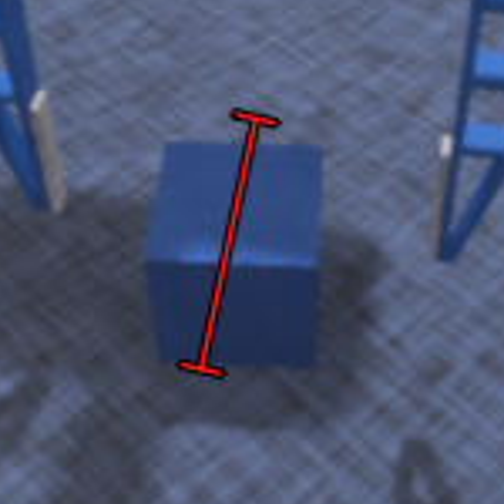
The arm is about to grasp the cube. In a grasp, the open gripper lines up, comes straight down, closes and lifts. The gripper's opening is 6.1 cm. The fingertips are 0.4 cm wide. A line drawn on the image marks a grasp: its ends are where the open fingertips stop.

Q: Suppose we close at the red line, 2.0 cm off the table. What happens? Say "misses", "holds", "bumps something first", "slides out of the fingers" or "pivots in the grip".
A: holds
